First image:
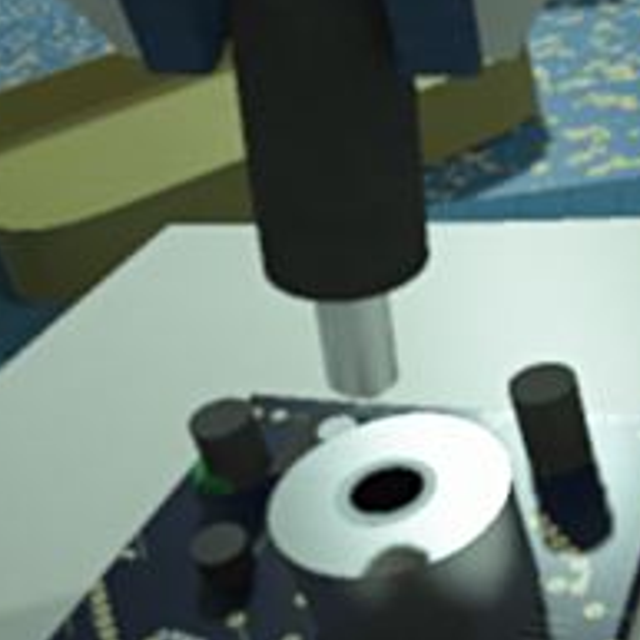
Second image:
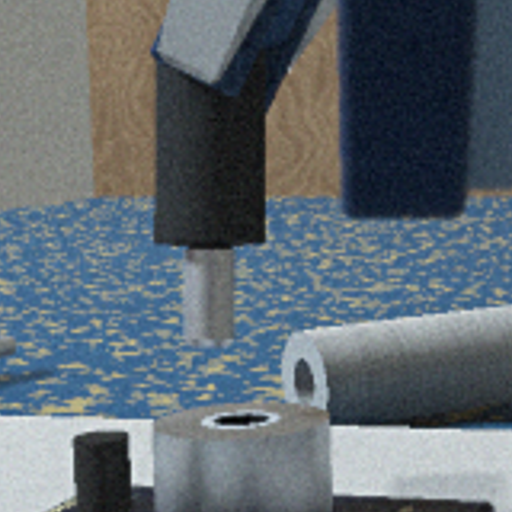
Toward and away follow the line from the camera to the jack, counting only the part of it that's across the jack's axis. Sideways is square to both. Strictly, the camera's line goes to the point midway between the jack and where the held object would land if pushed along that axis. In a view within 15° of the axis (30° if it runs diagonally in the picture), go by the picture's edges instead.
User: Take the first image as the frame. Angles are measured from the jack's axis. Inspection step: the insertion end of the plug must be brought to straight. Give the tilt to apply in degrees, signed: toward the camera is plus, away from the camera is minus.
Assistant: 4.4°
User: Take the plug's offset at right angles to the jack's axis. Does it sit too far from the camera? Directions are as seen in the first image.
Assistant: Yes.
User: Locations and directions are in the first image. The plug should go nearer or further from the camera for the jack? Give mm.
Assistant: Nearer, 2.8 mm.
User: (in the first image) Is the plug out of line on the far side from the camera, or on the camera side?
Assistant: On the far side from the camera, 2.8 mm.
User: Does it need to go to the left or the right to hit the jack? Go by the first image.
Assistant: left
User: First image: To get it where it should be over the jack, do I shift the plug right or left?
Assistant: left
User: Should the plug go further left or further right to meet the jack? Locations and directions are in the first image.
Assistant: left
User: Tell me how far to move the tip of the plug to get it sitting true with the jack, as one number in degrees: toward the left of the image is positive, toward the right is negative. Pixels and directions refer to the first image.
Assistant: -8.0°
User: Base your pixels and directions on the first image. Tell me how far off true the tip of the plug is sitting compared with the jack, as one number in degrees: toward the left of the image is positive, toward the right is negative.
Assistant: 8.0°
